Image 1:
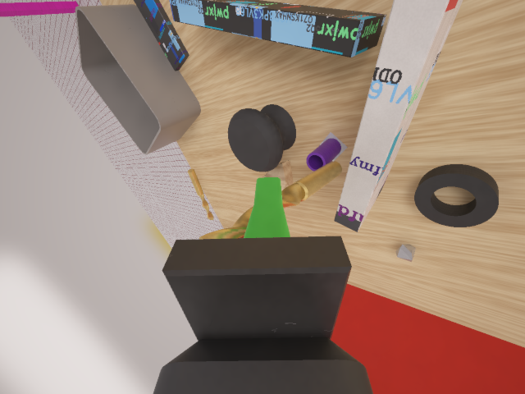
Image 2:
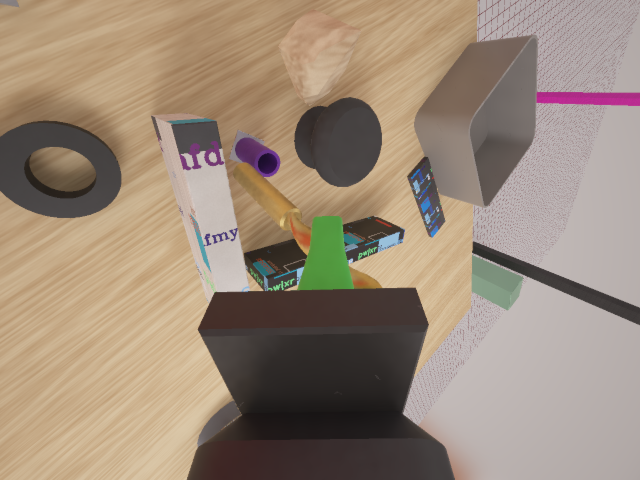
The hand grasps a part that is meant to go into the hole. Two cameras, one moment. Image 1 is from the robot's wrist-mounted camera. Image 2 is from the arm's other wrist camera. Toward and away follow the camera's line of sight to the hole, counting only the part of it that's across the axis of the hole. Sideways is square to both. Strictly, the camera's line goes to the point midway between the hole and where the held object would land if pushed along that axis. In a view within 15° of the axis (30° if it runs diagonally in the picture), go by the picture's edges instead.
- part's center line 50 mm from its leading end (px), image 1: (301, 190)

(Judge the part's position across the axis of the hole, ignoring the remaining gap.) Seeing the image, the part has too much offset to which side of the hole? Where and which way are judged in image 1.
The right
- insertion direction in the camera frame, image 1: [0.57, -0.49, 0.66]
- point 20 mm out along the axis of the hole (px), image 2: (282, 173)
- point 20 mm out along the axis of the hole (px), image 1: (304, 173)
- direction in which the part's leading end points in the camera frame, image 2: [-0.61, -0.56, 0.56]
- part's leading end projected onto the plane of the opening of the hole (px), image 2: (241, 170)
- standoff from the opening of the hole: 2 mm
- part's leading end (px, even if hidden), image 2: (242, 171)

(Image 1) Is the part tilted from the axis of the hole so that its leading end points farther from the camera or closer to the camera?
farther

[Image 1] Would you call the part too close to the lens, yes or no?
Yes

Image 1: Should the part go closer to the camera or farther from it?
Farther
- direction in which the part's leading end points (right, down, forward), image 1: [0.61, -0.34, 0.71]
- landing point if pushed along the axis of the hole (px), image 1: (335, 167)
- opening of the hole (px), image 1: (315, 162)
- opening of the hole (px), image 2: (267, 163)
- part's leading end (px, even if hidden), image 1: (334, 168)

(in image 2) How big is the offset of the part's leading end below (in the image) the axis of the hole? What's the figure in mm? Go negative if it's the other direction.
1

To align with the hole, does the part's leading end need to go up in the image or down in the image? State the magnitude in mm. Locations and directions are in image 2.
up, 1 mm
